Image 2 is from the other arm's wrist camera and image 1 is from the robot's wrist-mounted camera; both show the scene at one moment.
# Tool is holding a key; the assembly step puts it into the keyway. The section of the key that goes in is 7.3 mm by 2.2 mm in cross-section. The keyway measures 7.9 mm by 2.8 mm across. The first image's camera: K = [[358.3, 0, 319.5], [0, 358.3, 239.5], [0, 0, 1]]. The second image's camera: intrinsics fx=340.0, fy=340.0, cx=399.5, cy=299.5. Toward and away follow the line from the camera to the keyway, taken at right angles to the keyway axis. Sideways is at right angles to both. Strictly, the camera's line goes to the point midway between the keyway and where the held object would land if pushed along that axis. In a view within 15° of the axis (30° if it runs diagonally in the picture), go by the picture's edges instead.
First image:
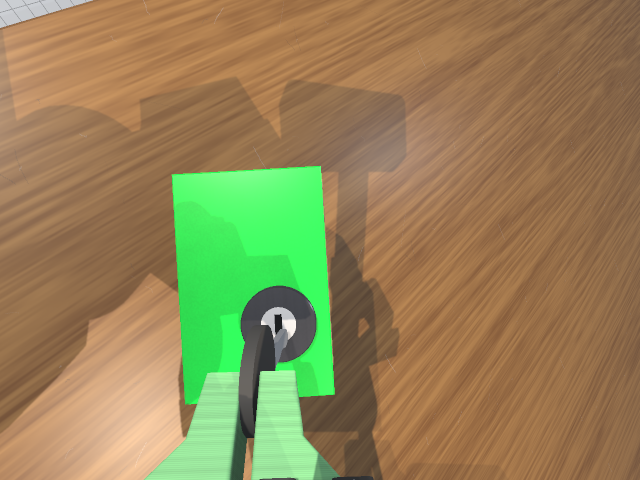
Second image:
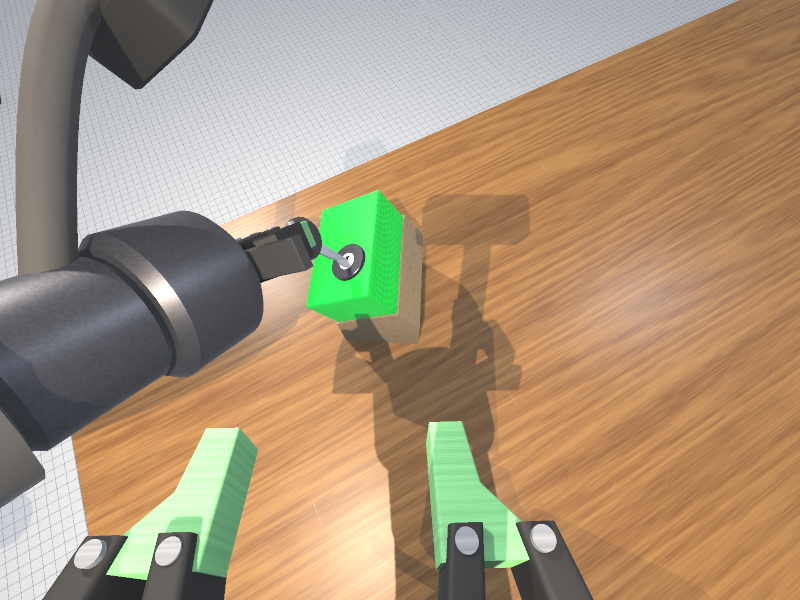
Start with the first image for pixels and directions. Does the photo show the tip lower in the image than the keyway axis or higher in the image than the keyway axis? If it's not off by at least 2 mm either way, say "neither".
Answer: Lower
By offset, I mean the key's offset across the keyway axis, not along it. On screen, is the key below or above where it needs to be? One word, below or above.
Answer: below
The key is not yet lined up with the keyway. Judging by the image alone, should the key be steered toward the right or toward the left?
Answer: Toward the left
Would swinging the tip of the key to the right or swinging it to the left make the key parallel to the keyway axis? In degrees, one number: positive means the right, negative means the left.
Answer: -5
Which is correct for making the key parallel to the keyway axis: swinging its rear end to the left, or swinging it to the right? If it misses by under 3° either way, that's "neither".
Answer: Right
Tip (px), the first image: (284,336)
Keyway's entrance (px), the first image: (278,324)
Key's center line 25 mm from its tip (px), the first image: (271,358)
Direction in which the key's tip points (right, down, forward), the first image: [0.07, 0.00, 1.00]
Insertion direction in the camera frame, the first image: [-0.01, 0.01, 1.00]
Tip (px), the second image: (348,265)
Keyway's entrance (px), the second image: (346,261)
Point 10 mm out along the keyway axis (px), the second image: (337,254)
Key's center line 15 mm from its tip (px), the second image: (333,256)
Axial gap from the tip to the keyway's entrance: 0 mm
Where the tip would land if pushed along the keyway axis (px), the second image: (348,265)
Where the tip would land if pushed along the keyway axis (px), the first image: (285,336)
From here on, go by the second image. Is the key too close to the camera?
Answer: Yes.
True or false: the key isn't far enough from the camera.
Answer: True
